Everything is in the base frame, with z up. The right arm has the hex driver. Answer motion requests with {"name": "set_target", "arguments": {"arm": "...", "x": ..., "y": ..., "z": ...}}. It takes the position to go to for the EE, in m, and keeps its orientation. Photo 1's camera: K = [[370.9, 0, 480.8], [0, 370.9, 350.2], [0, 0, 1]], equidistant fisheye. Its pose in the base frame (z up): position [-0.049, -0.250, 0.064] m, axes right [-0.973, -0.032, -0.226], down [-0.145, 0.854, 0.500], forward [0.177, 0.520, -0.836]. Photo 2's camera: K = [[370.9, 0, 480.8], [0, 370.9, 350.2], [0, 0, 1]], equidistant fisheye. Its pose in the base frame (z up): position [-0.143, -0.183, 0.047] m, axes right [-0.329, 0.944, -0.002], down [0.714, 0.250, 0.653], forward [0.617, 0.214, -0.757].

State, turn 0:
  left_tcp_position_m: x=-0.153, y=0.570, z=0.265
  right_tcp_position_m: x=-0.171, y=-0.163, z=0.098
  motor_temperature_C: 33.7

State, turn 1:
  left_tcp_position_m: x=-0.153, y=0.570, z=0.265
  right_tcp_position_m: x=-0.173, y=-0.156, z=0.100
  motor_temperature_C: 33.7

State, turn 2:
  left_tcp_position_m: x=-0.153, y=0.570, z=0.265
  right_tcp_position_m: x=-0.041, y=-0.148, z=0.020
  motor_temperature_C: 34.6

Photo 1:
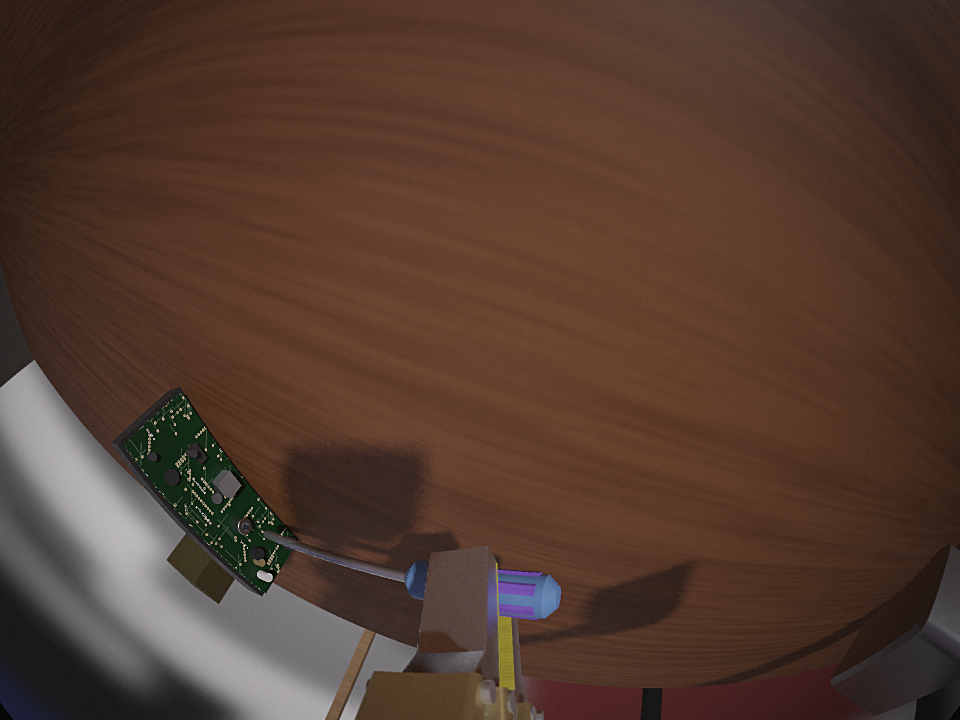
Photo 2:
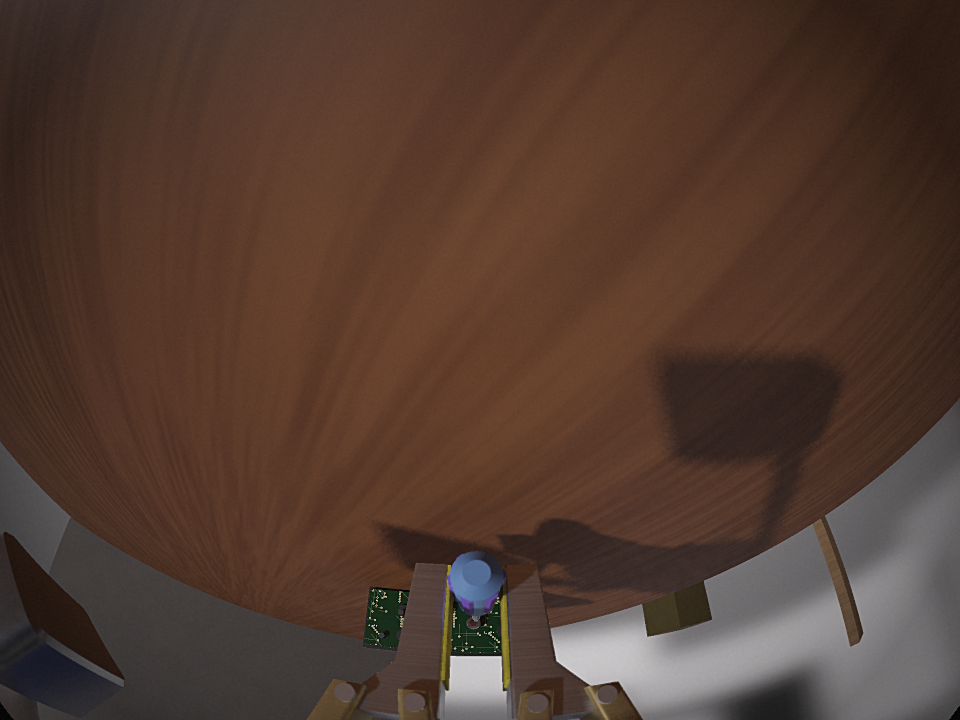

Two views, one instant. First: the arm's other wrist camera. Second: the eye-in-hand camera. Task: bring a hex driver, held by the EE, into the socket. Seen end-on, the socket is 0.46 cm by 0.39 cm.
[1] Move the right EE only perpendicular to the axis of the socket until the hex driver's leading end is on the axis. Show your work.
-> Now at x=-0.041, y=-0.148, z=0.020
Move by x=0.001, y=-0.002, z=0.001
x: -0.041 + 0.001 = -0.040
y: -0.148 - 0.002 = -0.150
z: 0.020 + 0.001 = 0.021
Final answer: {"name": "set_target", "arguments": {"arm": "right", "x": -0.040, "y": -0.150, "z": 0.021}}
